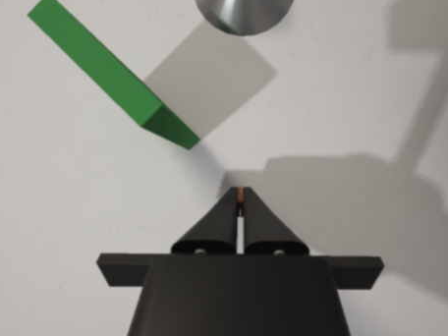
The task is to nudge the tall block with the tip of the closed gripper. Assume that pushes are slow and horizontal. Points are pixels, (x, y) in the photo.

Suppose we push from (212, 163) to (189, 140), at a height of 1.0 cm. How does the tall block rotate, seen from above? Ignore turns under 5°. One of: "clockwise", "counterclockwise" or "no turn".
no turn
